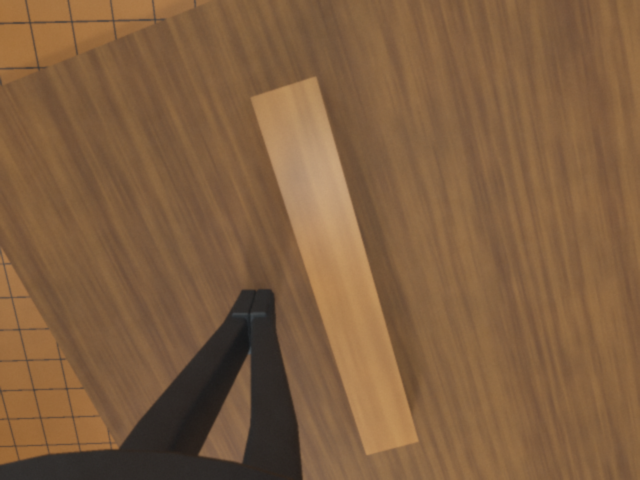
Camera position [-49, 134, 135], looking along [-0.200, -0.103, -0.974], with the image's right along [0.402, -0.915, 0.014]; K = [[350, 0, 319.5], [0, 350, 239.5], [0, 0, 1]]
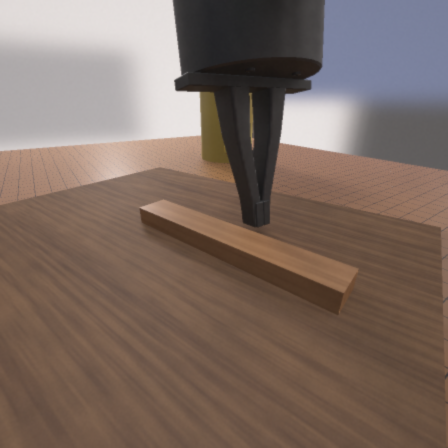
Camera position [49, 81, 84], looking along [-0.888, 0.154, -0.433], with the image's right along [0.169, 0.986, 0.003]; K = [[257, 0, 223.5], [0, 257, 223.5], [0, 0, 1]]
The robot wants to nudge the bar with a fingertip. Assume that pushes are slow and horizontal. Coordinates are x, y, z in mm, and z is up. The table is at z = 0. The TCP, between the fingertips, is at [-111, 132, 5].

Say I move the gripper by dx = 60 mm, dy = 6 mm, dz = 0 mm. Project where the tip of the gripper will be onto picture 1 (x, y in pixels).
[303, 159]

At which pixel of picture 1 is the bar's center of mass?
[343, 284]

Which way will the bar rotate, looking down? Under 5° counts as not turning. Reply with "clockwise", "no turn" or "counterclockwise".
clockwise

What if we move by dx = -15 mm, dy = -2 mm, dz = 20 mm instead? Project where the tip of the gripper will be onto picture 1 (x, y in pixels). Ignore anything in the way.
[238, 370]
